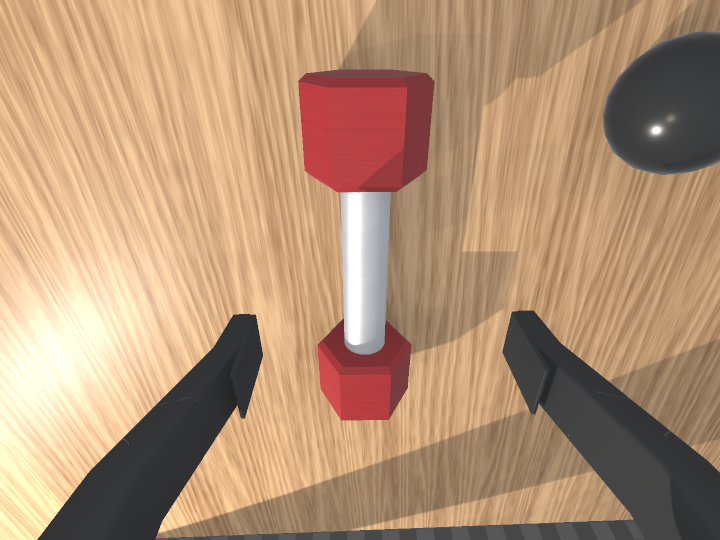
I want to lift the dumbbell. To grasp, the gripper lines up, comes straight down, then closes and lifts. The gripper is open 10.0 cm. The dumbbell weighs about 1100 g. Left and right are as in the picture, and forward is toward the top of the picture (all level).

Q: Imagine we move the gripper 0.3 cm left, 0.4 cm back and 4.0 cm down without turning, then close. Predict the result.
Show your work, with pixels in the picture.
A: Open fingertips: (272, 288) and (473, 286)
Their height above the table: 4.2 cm
Way in: clear.
Between the pads: nothing. They close 0.5 cm short of it.
Answer: The fingers miss it, and close on air.
